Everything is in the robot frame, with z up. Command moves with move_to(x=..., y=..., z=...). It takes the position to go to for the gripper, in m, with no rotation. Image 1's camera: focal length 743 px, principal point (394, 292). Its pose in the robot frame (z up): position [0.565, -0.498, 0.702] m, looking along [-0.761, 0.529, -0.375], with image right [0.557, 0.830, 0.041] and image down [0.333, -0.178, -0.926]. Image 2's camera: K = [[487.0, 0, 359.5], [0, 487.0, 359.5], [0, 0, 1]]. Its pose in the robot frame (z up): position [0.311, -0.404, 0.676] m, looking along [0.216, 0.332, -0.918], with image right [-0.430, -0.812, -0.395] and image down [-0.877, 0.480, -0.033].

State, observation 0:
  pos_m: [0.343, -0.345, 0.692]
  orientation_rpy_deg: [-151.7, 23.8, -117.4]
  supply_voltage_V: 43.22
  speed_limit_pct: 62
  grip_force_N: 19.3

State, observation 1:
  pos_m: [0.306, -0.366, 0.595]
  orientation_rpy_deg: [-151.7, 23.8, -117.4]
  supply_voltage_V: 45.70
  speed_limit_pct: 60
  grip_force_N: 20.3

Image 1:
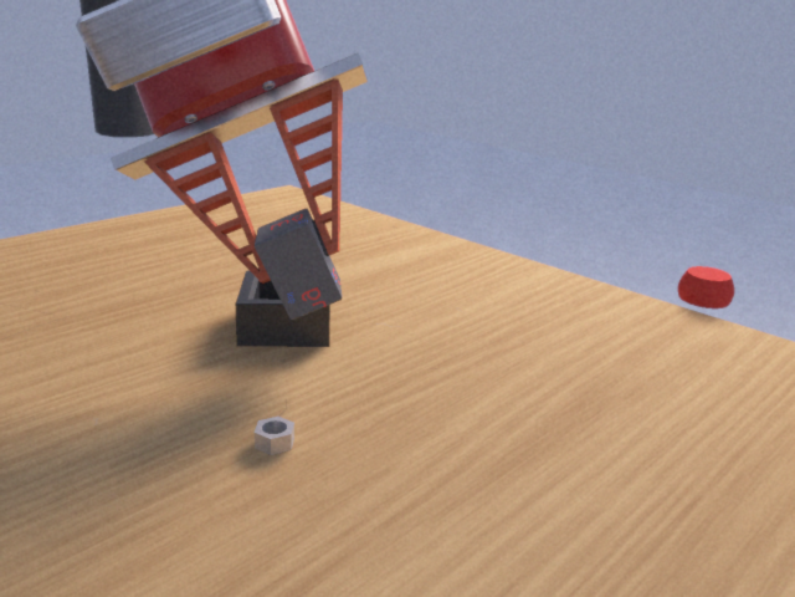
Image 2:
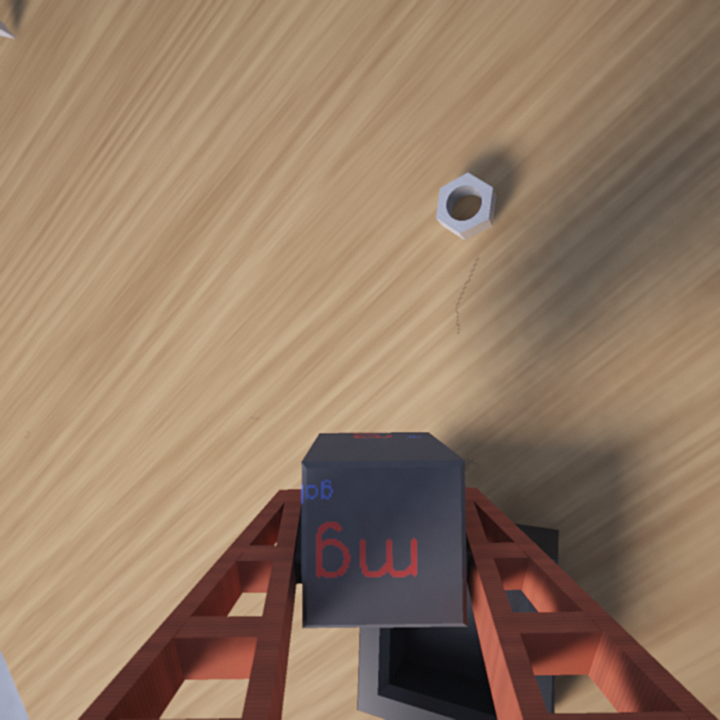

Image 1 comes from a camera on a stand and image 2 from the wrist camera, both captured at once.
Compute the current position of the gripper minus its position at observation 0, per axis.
[-0.037, -0.021, -0.097]

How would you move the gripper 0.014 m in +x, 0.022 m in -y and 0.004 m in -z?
move_to(x=0.320, y=-0.388, z=0.591)
